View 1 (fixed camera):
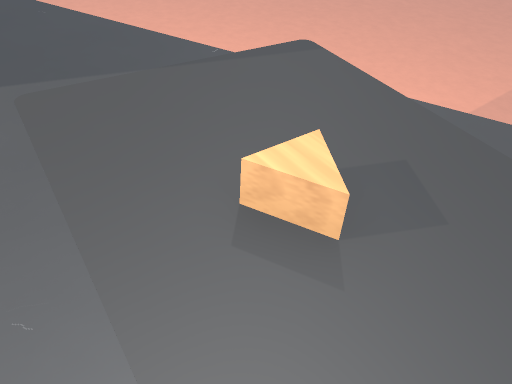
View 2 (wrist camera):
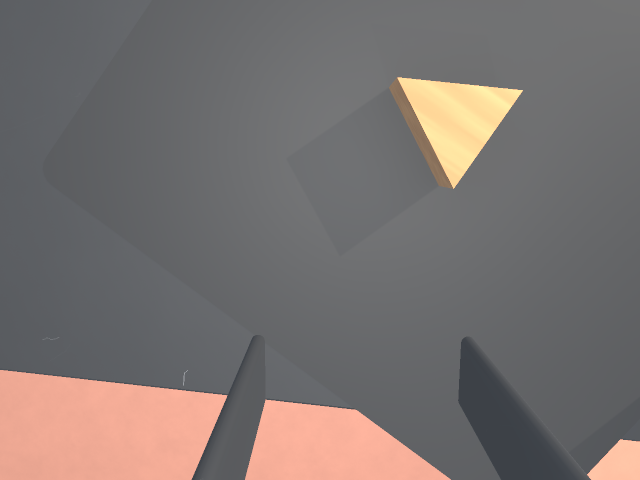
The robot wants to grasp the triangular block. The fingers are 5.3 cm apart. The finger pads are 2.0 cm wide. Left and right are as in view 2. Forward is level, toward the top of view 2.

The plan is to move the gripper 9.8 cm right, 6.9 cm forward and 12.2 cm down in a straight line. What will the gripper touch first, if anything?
Nothing
